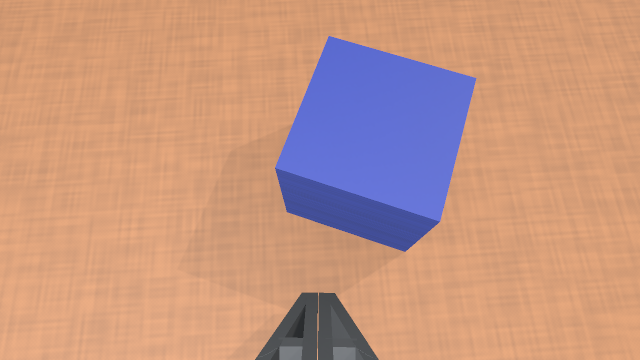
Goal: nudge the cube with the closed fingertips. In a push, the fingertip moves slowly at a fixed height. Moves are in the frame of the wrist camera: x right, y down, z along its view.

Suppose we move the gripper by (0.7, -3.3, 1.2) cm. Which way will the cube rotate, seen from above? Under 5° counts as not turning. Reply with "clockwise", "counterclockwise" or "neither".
clockwise
